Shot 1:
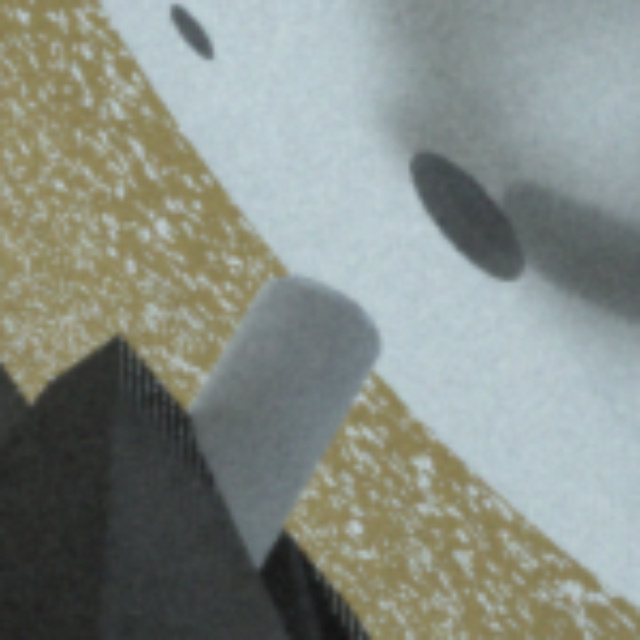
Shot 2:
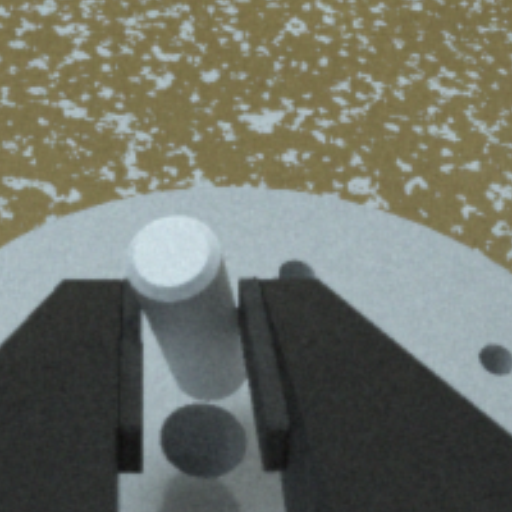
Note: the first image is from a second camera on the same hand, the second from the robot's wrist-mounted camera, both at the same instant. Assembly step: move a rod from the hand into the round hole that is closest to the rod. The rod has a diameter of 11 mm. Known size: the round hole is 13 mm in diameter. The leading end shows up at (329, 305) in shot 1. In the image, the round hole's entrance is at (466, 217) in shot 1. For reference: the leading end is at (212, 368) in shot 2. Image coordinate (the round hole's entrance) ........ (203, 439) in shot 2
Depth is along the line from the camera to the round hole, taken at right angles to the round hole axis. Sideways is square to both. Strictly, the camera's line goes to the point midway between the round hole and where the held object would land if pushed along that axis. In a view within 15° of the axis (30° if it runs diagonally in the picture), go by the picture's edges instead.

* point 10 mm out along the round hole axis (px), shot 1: (375, 295)
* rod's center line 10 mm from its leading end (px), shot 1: (268, 410)
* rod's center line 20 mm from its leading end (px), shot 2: (190, 307)
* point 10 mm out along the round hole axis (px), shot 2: (213, 404)
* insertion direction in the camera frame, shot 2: [-0.09, 0.77, 0.63]
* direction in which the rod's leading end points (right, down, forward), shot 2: [0.20, 0.62, 0.76]
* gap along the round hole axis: 12.1 mm
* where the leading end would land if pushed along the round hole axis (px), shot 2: (200, 412)
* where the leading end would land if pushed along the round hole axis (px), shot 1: (437, 214)

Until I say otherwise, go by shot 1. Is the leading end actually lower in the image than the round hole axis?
no

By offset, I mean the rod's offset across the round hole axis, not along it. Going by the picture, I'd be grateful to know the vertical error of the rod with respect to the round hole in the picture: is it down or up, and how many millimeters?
Up, 1.7 mm

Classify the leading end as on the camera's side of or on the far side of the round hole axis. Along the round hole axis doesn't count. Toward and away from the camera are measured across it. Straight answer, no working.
far side

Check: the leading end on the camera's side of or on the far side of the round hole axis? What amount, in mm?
4.5 mm to the far side
